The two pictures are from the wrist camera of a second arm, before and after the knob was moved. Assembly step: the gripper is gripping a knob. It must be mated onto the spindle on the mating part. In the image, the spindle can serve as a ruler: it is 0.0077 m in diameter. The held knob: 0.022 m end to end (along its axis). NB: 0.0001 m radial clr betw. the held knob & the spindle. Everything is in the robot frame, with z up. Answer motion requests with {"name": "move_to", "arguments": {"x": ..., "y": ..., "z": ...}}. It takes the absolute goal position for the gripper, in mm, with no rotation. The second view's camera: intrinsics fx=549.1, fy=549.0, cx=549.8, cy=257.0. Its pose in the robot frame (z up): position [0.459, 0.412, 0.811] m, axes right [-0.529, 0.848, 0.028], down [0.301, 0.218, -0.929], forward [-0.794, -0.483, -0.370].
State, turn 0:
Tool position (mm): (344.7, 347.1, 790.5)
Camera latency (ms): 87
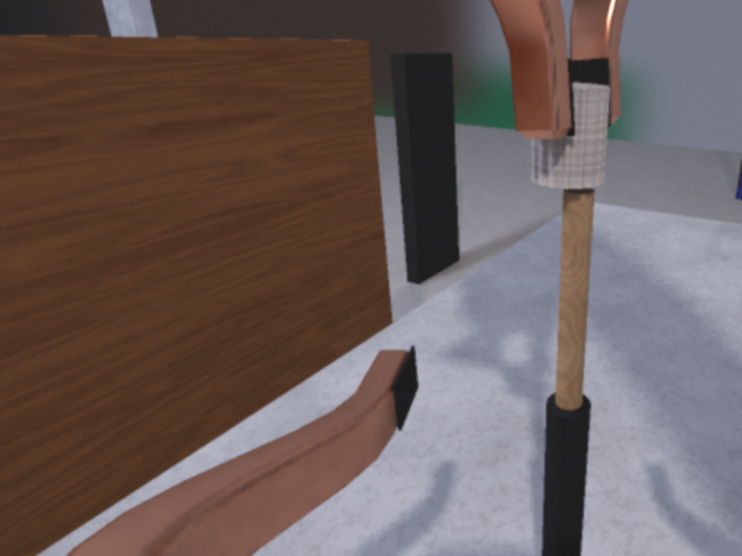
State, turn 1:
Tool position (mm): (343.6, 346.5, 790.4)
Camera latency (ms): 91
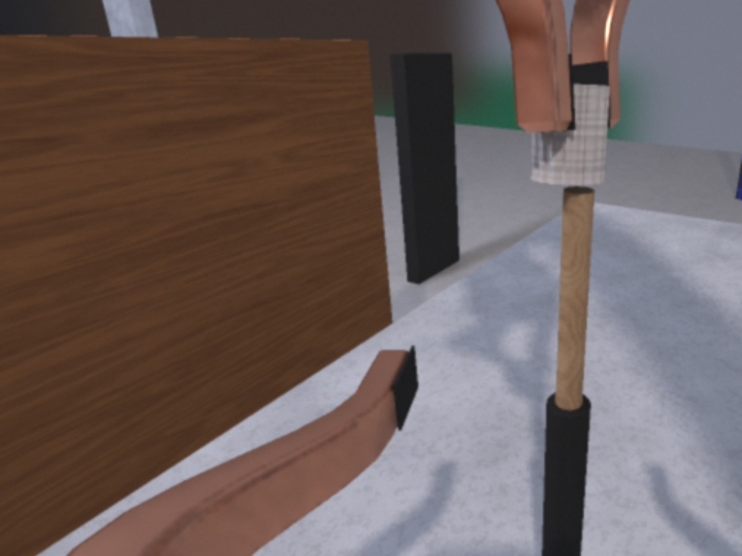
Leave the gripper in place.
{"name": "move_to", "arguments": {"x": 343.6, "y": 346.5, "z": 790.4}}
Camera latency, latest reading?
91 ms
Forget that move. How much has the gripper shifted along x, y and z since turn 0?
(-1.1, -0.6, -0.1)
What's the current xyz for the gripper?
(343.6, 346.5, 790.4)
